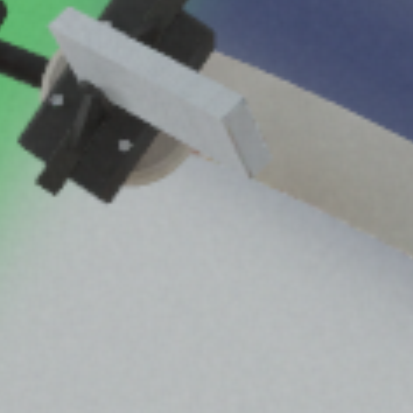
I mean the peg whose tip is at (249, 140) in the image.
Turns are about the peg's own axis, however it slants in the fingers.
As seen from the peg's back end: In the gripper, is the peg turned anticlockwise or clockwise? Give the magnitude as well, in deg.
anticlockwise, 18°
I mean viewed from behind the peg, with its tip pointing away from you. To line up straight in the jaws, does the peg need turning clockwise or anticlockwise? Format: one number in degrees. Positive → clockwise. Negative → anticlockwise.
+18
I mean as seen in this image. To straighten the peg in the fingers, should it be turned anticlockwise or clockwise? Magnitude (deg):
anticlockwise, 18°
